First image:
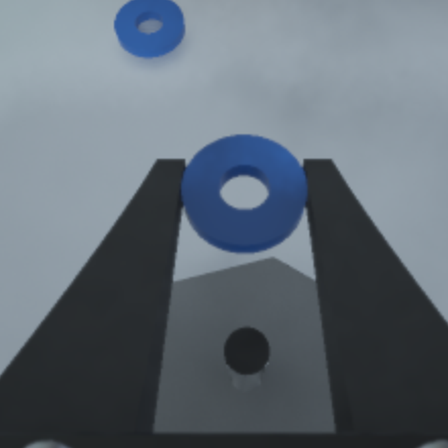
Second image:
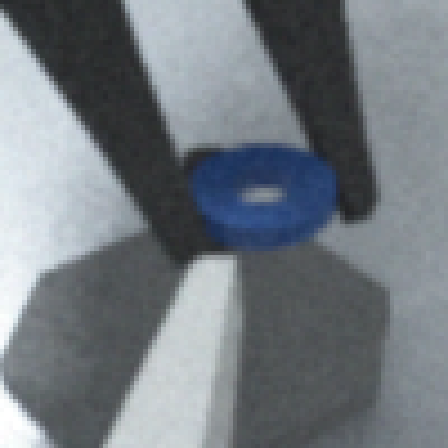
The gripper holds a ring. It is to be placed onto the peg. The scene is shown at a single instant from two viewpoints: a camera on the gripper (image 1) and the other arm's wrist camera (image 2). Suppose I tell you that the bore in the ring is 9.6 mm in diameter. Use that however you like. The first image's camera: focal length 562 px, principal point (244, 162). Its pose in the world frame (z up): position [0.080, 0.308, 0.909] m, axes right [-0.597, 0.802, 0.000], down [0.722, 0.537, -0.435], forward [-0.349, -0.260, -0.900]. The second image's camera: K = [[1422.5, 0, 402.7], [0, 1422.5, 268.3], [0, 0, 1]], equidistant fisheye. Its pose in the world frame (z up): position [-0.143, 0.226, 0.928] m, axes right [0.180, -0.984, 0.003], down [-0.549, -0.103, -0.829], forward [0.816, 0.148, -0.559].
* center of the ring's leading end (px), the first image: (244, 197)
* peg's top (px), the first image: (246, 350)
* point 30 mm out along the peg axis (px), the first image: (247, 320)
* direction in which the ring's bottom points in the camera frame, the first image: [-0.01, 0.52, 0.85]
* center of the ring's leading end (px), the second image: (263, 206)
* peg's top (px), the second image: (205, 156)
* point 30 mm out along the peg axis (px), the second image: (193, 3)
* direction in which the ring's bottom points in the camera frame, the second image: [-0.04, 0.77, 0.63]
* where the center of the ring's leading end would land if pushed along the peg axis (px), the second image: (264, 230)
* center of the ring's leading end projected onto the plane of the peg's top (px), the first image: (244, 206)
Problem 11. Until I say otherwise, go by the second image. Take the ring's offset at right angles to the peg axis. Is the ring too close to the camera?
Yes.
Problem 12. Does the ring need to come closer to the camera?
No.
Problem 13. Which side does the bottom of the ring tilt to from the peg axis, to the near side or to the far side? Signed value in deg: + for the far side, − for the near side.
6
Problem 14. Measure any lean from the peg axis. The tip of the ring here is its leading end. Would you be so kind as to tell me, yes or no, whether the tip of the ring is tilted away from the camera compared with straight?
Yes
